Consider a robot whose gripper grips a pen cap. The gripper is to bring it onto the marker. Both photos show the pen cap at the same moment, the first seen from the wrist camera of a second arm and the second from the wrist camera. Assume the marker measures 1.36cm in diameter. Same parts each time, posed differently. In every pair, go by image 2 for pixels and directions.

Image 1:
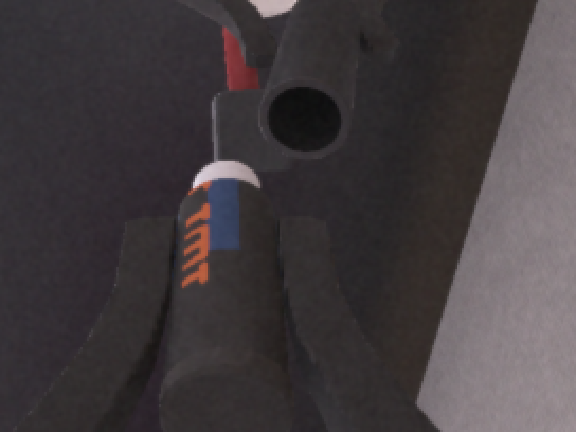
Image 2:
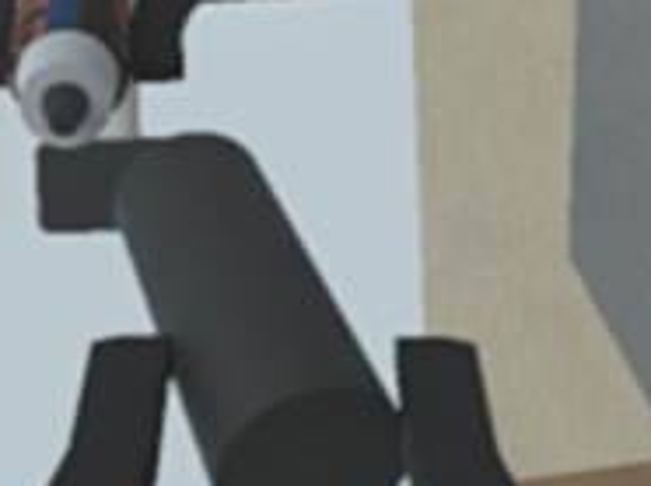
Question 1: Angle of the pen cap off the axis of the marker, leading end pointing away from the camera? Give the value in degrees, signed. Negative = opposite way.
0

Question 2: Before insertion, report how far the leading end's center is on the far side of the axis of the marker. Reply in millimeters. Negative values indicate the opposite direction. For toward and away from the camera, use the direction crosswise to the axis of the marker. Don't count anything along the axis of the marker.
+3

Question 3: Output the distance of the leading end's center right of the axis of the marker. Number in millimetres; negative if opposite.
+16
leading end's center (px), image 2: (190,198)
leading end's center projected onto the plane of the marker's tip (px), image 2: (186,149)

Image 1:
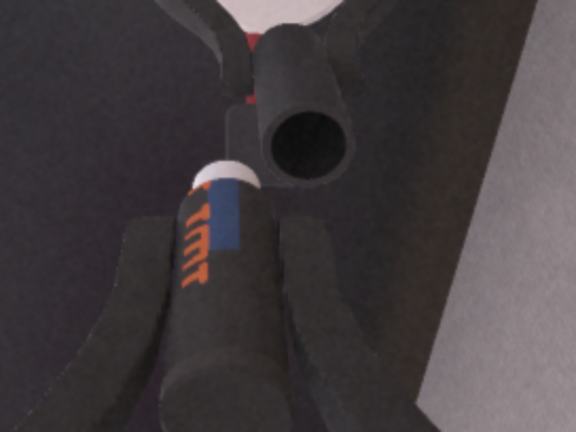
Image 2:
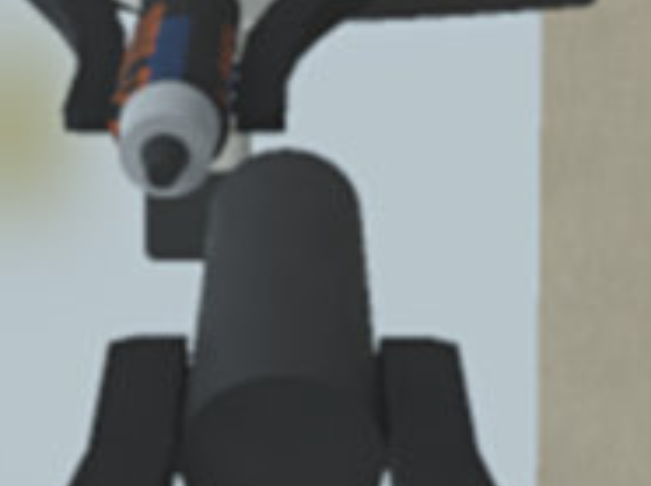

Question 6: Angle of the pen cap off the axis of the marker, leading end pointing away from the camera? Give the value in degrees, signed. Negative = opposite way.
+4

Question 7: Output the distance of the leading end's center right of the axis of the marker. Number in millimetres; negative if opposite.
+16
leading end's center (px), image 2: (286,216)
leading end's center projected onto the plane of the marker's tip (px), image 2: (286,185)
